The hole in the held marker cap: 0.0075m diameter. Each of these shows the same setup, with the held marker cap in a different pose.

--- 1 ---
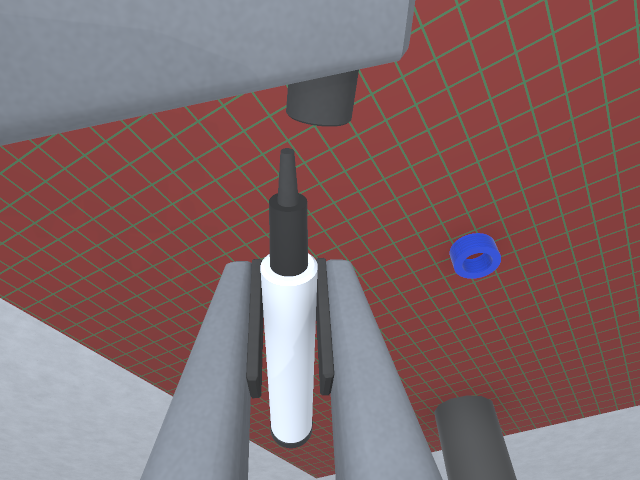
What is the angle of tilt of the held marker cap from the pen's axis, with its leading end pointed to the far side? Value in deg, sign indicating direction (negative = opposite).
-6
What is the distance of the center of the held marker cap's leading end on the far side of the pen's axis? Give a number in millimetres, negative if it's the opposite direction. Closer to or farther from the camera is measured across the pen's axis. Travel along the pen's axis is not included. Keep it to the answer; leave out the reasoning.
1.0
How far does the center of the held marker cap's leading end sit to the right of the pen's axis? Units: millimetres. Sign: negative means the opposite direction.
4.5
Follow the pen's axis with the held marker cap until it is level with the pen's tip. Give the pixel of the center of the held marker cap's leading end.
(317, 148)

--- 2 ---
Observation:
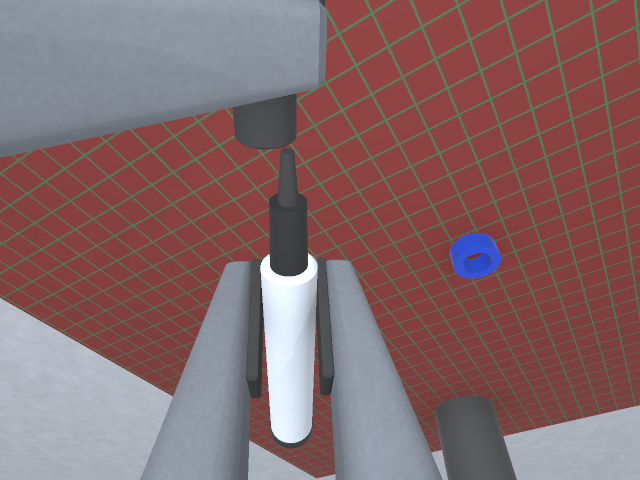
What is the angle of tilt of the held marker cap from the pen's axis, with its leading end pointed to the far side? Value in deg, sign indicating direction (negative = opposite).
-2
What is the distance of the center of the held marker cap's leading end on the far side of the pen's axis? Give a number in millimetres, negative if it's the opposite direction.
4.3
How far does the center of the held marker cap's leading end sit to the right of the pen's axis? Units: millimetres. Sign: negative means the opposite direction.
-3.2
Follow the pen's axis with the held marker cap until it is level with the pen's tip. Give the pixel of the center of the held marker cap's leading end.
(266, 139)

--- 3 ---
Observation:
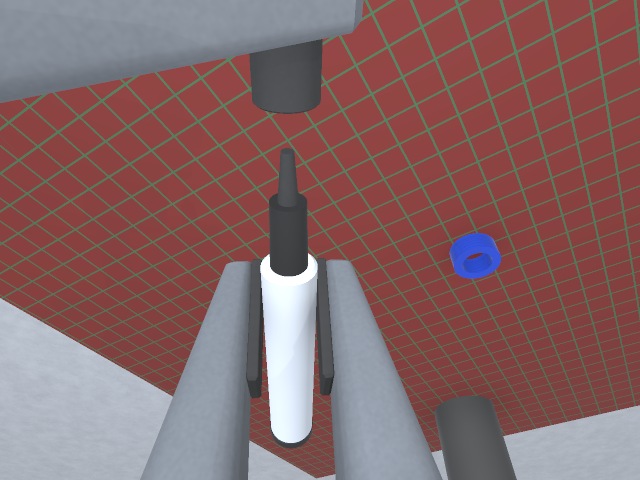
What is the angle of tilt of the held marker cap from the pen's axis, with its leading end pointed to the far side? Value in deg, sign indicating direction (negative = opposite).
0
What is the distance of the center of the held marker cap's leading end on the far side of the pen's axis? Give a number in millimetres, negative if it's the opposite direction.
0.0
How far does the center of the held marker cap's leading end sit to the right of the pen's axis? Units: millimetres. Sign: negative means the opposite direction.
0.0
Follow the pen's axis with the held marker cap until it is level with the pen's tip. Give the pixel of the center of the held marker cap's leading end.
(287, 151)

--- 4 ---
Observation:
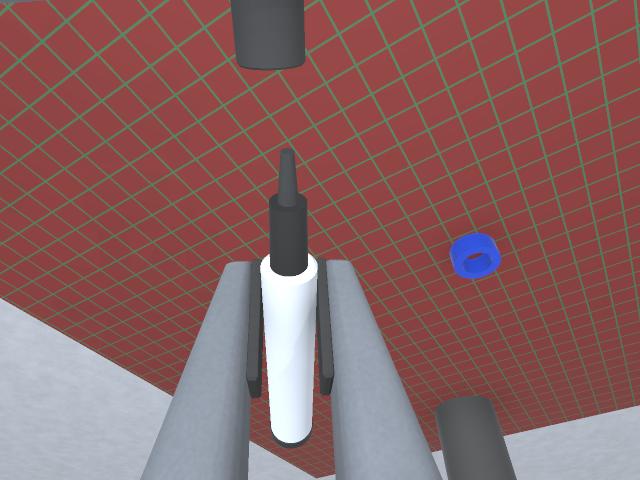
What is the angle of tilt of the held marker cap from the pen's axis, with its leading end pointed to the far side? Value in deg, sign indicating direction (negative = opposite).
-5
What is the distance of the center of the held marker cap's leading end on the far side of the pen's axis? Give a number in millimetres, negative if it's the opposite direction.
3.3
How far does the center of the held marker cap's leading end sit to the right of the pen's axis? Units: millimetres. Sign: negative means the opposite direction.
-2.0
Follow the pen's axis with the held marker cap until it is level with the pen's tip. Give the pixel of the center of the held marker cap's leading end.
(274, 141)

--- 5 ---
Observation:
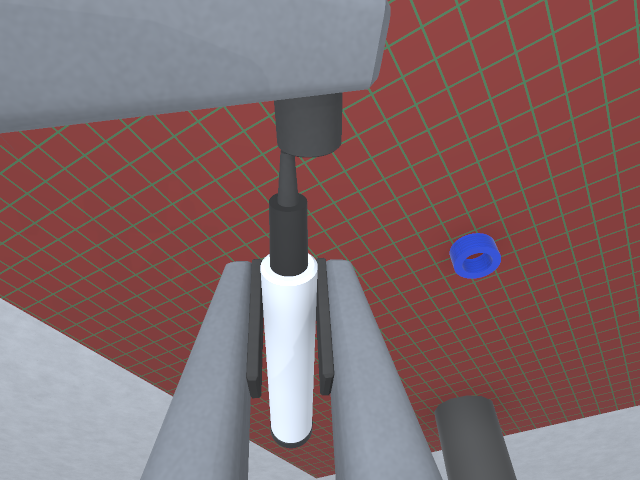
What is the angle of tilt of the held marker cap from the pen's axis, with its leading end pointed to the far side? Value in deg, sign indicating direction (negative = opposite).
1
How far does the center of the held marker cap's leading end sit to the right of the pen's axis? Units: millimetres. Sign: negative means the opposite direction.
3.3
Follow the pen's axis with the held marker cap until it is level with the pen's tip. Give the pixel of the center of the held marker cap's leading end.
(309, 151)
